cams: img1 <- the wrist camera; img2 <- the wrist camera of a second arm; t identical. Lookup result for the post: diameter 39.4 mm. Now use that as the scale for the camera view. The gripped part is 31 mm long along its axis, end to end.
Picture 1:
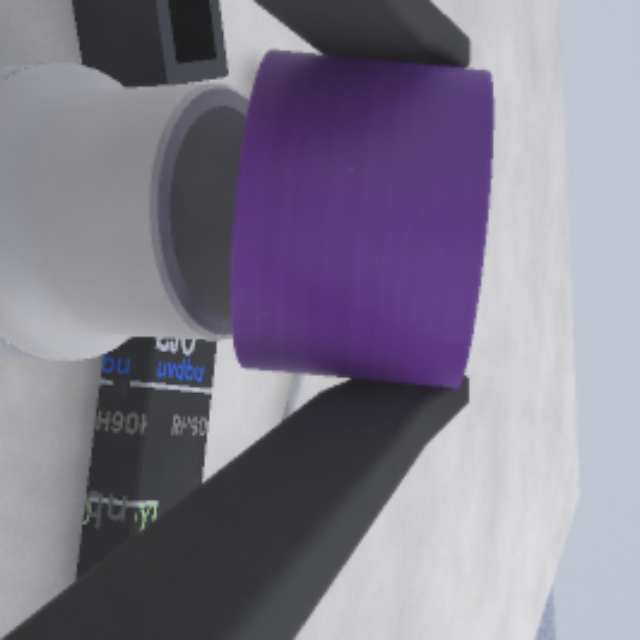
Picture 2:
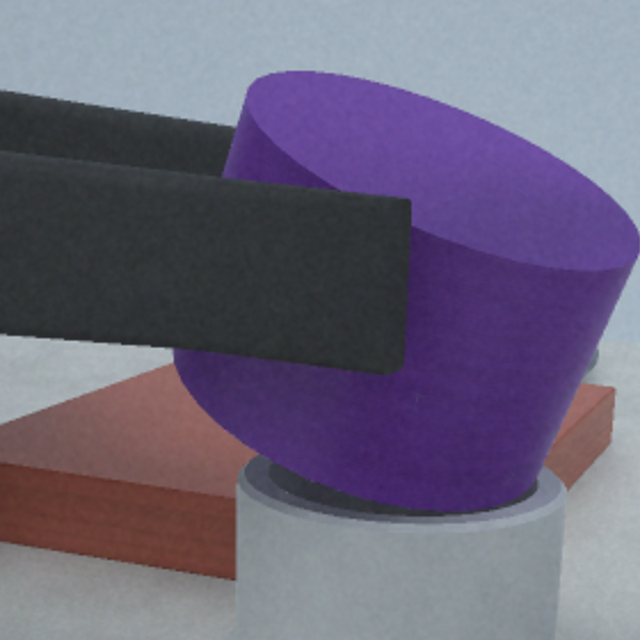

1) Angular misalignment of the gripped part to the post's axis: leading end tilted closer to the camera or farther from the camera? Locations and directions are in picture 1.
Closer
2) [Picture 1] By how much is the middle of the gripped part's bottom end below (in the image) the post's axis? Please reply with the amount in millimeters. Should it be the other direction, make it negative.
-0.3
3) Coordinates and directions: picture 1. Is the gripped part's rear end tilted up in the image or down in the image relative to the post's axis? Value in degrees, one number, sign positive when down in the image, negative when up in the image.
+6
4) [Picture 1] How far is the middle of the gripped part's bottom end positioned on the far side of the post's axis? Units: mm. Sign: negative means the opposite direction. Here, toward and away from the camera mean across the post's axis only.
-6.0
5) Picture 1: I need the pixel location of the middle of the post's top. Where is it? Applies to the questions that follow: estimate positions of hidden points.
(230, 212)
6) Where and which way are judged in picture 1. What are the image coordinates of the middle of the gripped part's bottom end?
(260, 210)
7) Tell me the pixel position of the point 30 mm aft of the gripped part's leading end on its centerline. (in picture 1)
(465, 230)
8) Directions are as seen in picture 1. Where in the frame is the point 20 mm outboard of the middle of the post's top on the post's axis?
(349, 211)
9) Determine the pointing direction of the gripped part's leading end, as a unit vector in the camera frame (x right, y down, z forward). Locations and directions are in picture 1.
[-1.00, -0.09, -0.02]
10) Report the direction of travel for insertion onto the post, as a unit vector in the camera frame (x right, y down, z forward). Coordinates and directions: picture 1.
[-0.94, -0.02, 0.35]
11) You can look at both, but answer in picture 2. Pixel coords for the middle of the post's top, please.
(404, 475)
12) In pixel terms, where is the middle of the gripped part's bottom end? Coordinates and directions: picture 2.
(363, 398)
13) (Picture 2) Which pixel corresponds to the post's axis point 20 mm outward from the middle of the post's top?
(412, 309)
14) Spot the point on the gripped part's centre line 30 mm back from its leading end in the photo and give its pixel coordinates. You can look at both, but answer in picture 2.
(448, 170)
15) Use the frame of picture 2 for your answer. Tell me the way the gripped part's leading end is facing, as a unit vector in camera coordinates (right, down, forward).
[-0.38, 0.80, 0.47]
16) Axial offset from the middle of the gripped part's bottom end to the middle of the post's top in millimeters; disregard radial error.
8.5 mm
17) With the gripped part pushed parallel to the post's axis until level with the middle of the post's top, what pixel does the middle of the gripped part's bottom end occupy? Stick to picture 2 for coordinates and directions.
(360, 466)
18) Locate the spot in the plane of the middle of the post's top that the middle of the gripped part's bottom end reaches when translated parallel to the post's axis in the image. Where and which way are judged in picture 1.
(209, 210)
